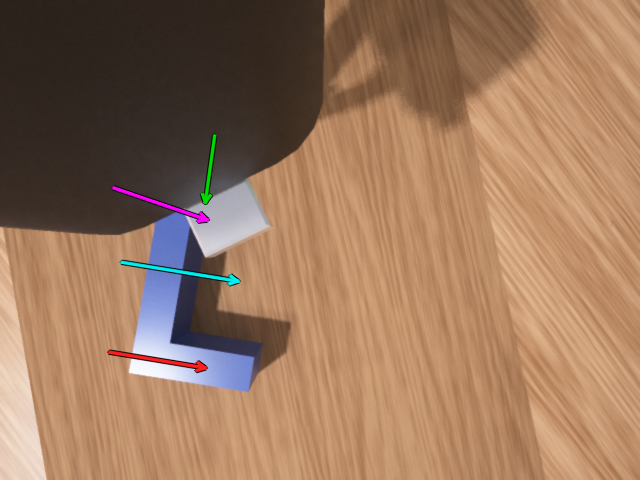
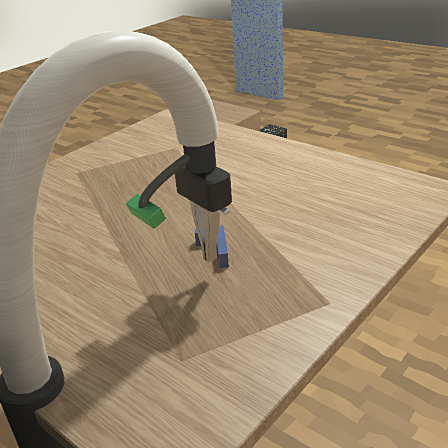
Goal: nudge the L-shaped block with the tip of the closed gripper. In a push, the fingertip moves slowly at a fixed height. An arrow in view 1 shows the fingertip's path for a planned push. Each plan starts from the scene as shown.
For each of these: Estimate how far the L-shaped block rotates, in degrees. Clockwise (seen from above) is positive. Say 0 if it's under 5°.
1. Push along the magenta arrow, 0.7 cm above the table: 26
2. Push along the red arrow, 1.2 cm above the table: -37
